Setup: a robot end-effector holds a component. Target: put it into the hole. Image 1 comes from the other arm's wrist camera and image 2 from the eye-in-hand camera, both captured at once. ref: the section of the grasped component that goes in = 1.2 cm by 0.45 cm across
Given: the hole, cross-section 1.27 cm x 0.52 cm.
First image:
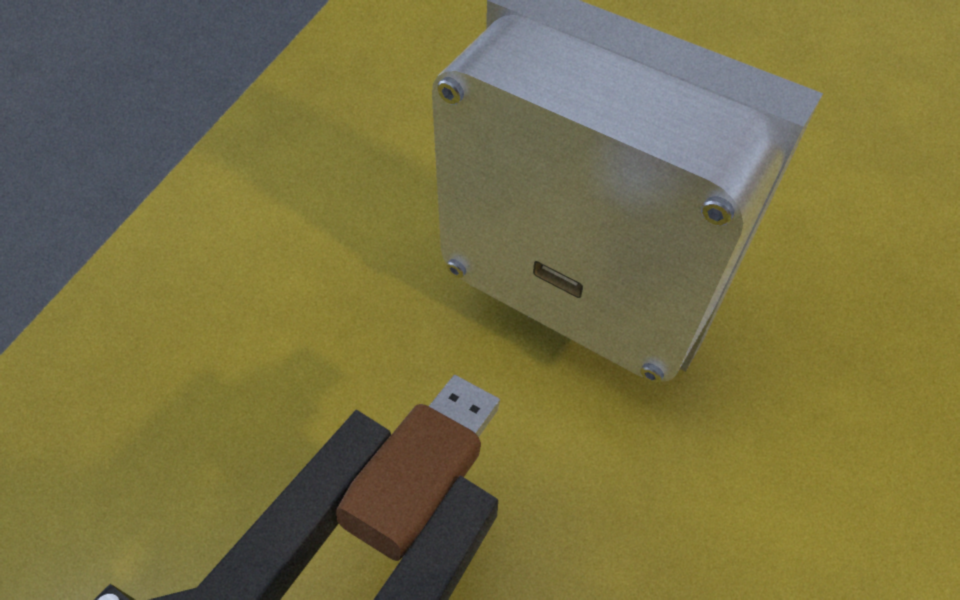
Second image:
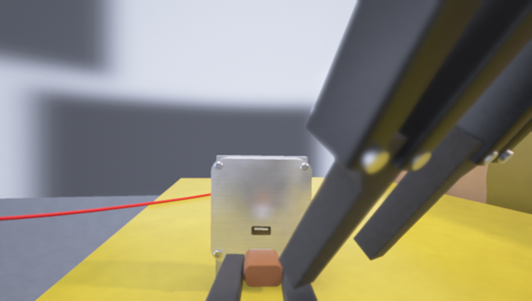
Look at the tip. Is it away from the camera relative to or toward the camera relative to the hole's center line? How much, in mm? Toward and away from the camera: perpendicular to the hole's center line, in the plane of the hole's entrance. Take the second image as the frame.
0 mm
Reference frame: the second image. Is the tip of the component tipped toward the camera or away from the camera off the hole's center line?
Away
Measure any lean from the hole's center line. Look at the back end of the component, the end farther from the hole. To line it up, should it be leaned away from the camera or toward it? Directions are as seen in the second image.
Away
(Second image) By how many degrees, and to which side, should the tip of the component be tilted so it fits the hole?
2° to the right
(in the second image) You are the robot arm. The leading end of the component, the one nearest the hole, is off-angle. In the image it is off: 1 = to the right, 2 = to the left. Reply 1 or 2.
2
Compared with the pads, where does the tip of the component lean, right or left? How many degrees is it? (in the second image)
2° left
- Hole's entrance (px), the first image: (557, 279)
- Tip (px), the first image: (476, 392)
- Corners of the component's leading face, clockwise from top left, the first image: (454, 373), (500, 398), (498, 410), (452, 385)
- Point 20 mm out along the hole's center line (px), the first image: (515, 337)
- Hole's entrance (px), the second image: (261, 230)
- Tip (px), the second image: (260, 253)
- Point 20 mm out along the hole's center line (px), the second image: (260, 241)
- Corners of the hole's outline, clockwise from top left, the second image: (252, 226), (270, 227), (270, 234), (252, 234)
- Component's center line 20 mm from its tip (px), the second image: (261, 262)
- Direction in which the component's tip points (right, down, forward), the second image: [-0.05, 0.17, 0.98]
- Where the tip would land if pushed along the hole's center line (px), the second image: (261, 231)
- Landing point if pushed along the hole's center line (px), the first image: (558, 280)
